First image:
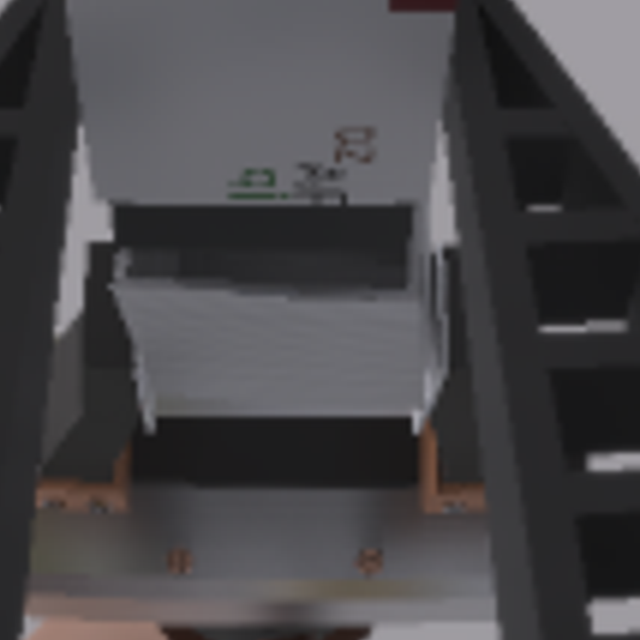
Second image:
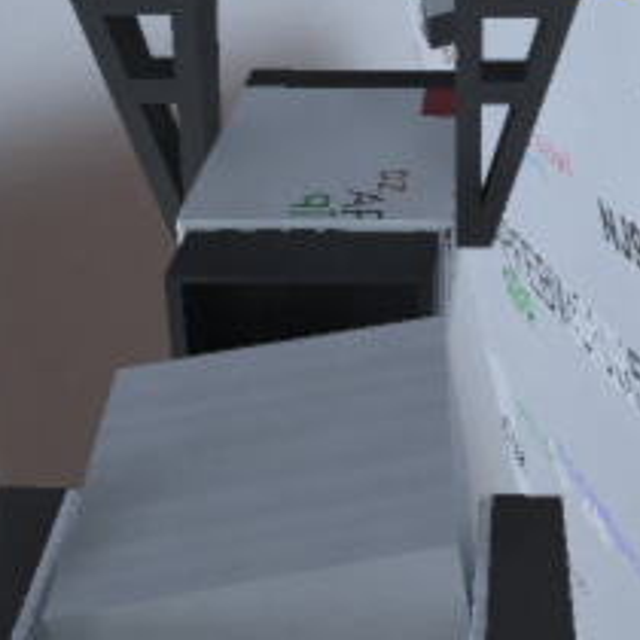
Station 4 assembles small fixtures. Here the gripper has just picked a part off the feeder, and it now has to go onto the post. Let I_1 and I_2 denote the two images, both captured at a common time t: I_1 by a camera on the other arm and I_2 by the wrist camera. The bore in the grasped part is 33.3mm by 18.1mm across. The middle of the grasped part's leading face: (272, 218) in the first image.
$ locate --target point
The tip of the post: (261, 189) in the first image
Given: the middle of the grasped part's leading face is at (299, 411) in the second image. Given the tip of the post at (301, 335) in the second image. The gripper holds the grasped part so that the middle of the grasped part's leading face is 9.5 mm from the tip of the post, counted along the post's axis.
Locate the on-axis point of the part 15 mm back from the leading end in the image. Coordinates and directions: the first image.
(284, 280)
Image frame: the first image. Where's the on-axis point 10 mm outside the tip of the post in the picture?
(262, 240)
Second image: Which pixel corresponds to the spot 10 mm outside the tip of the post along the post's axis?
(285, 393)
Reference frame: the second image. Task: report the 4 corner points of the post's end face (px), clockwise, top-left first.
(163, 275), (432, 277), (434, 393), (174, 392)
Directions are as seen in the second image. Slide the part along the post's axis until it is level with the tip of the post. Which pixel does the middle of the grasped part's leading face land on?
(313, 355)
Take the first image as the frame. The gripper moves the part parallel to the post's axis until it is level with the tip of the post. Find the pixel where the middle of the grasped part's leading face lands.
(273, 169)
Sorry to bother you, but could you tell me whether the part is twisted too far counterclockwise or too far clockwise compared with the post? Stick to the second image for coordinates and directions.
Counterclockwise
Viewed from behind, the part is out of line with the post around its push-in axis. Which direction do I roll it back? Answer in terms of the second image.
Clockwise
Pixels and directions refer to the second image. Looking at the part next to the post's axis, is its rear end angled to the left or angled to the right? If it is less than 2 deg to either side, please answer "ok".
Right
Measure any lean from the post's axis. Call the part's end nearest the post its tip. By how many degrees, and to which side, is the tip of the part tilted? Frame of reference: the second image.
7° to the left
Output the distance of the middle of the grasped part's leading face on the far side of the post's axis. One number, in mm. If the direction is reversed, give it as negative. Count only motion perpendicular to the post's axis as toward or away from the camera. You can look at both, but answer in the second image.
2
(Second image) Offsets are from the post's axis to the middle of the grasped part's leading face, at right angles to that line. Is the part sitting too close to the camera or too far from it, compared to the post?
Too far
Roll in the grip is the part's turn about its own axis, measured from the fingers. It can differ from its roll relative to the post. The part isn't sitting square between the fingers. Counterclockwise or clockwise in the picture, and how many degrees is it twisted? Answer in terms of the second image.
Counterclockwise, 7°
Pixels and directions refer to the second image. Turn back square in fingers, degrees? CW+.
+7°
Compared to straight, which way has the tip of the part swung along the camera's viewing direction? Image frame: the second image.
Toward the camera
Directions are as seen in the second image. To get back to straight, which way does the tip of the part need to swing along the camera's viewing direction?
Away from the camera
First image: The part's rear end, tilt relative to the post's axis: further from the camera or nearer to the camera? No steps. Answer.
Further
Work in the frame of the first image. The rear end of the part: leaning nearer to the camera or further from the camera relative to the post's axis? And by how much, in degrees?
4 deg further
